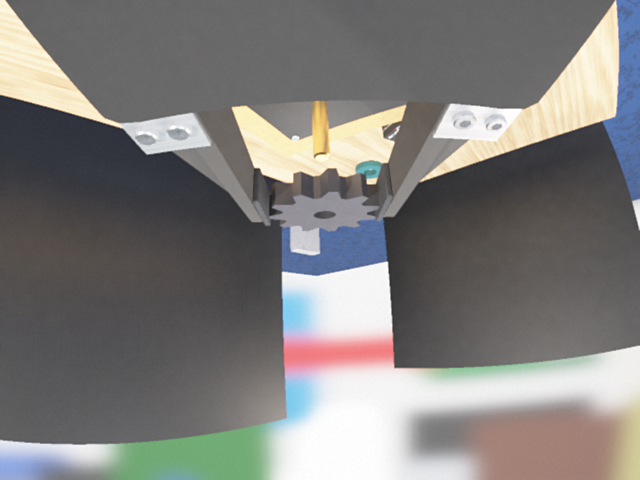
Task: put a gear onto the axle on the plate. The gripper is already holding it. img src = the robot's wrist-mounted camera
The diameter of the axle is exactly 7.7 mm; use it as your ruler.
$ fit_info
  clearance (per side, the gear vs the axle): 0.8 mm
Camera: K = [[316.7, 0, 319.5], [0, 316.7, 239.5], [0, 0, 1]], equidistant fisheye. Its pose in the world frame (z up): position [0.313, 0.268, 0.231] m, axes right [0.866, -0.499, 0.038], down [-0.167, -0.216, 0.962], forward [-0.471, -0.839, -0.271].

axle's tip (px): (321, 158)
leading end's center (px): (323, 194)
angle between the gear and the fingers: 90 degrees
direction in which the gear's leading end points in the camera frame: [-0.04, -0.96, 0.27]
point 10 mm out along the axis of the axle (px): (322, 177)
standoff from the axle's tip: 18.6 mm
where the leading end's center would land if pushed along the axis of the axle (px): (321, 156)
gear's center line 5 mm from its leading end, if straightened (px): (324, 205)
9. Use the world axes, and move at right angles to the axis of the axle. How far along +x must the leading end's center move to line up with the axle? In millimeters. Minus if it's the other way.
-0.7
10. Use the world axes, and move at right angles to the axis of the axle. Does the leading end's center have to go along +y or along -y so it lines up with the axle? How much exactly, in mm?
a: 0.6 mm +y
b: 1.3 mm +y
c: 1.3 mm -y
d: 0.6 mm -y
c
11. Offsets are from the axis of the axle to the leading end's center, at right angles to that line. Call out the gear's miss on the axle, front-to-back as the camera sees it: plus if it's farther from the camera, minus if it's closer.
-1.5 mm
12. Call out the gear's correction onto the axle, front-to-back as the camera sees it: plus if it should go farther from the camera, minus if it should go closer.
+1.5 mm
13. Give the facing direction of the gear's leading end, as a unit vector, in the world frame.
[0.00, 0.00, -1.00]
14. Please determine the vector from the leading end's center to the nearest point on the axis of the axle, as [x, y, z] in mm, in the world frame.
[-0.7, -1.3, 0.0]
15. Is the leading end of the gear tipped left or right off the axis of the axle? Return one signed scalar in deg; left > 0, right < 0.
0
